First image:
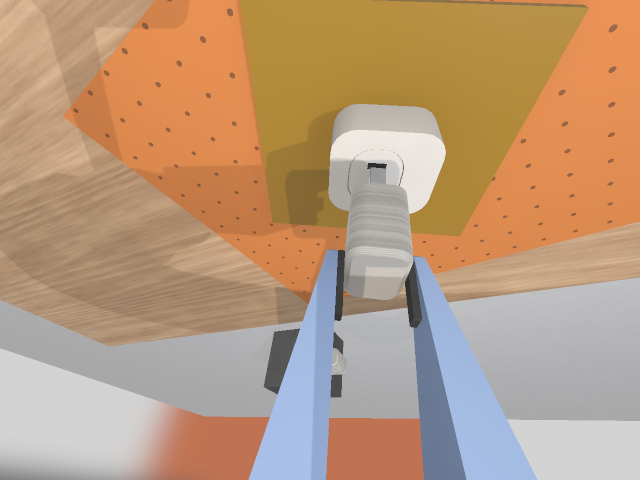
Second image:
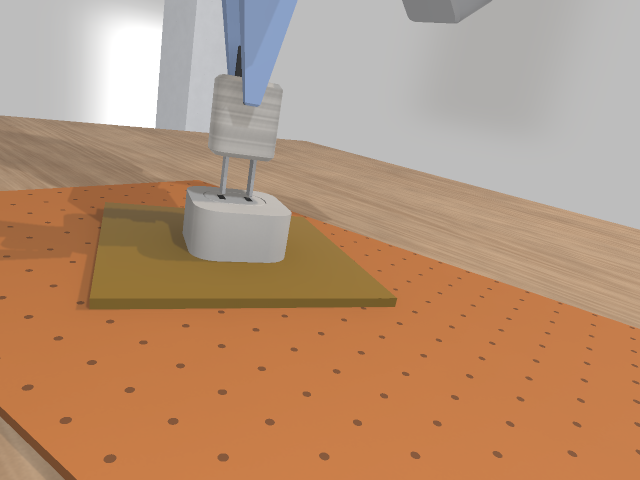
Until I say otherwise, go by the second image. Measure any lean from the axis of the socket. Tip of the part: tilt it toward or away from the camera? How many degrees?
Away, 2°
